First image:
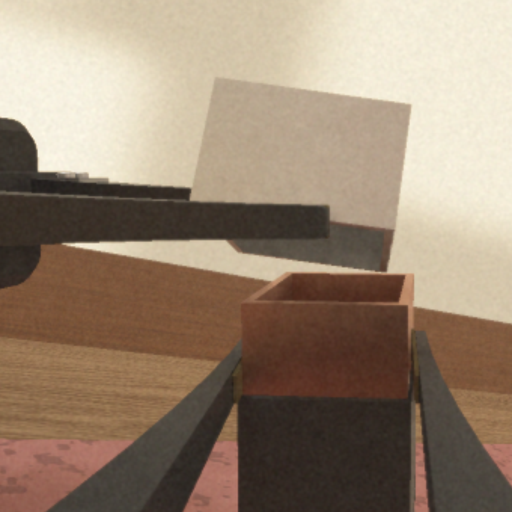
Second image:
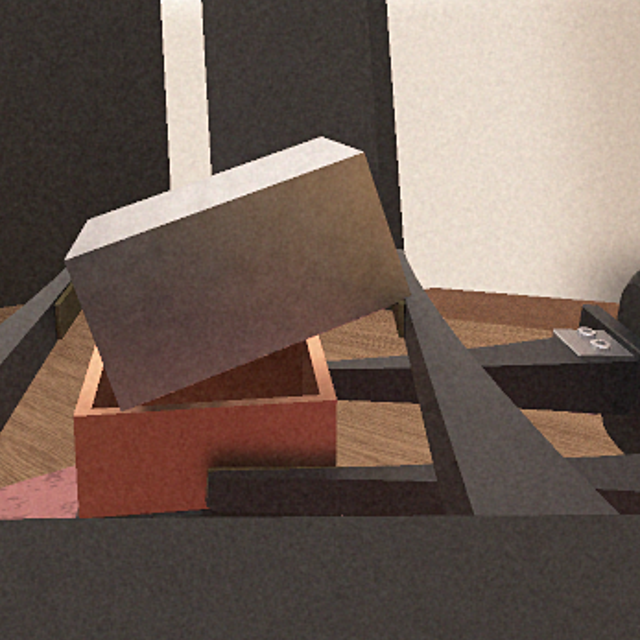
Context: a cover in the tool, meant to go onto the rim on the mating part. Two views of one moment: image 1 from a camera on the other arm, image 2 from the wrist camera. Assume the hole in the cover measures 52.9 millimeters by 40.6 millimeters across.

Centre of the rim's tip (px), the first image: (338, 286)
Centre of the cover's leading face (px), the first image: (303, 243)
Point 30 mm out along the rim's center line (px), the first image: (338, 175)
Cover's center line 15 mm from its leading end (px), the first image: (312, 188)
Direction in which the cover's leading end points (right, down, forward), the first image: [-0.13, 0.96, -0.23]
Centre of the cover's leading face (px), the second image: (258, 320)
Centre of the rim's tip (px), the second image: (208, 362)
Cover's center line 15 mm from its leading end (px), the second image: (235, 255)
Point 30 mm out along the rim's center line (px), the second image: (204, 232)
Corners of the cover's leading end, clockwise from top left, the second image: (132, 338), (360, 251), (412, 298), (121, 413)
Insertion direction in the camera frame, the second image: [0.00, 0.98, 0.18]
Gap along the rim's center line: 12.6 mm
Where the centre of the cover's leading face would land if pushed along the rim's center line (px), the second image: (259, 375)
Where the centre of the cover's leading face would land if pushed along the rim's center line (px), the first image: (303, 292)
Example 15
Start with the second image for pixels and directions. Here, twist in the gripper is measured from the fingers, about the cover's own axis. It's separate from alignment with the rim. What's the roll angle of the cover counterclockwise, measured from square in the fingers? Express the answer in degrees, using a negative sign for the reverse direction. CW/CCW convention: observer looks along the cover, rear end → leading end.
10
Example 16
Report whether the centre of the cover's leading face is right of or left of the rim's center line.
Right
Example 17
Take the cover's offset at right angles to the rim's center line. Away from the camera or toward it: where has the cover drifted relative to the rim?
Toward it
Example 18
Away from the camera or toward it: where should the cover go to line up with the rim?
Away from it
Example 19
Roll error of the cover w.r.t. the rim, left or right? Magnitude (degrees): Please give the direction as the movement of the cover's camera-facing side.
4° right
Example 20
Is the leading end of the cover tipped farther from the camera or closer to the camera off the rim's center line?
Closer
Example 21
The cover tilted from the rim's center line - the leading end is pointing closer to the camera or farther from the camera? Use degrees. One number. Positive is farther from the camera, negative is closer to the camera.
-6
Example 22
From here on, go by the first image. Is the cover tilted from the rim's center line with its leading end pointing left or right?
Left
